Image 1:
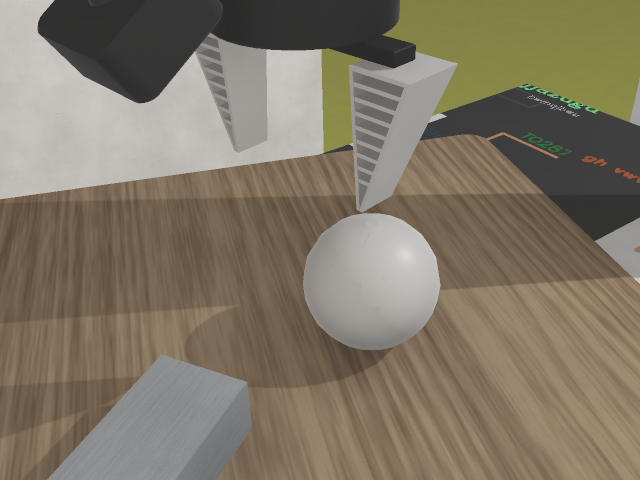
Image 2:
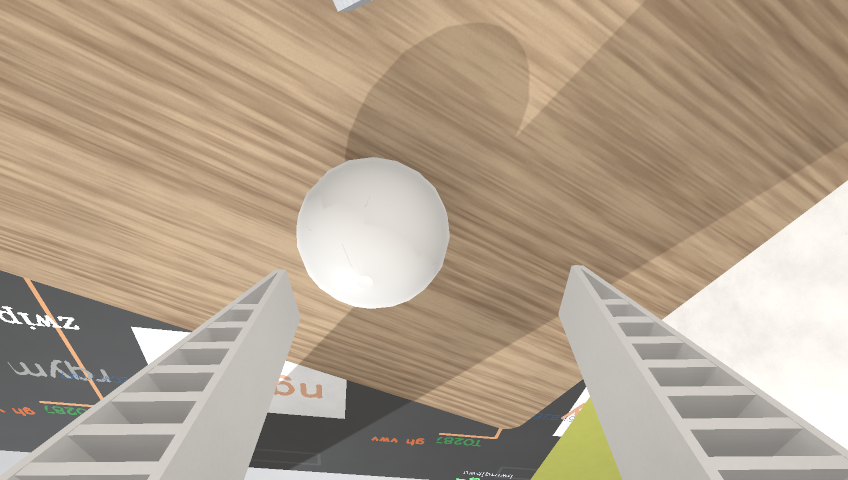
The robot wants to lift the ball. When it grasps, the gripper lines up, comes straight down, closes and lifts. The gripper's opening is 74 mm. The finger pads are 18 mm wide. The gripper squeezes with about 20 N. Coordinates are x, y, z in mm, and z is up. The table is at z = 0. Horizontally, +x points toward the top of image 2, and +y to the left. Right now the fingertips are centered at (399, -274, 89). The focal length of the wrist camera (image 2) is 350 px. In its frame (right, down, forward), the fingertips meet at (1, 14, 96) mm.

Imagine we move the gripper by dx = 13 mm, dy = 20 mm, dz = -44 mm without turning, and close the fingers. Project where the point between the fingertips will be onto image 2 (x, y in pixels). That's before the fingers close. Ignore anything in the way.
(370, 182)

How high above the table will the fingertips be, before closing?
45 mm

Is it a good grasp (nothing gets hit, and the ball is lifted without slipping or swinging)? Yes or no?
No
